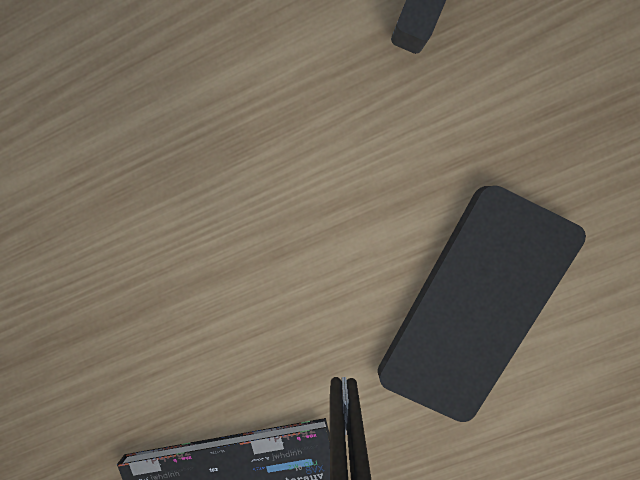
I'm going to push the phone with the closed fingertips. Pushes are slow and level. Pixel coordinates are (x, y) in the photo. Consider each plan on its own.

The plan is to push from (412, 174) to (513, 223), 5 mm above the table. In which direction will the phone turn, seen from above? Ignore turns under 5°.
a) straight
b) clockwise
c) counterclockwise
b

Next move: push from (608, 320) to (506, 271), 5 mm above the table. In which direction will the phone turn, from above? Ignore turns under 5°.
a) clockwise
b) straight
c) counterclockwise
c

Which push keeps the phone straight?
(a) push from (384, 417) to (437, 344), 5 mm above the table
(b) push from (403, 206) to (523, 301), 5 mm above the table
(a)
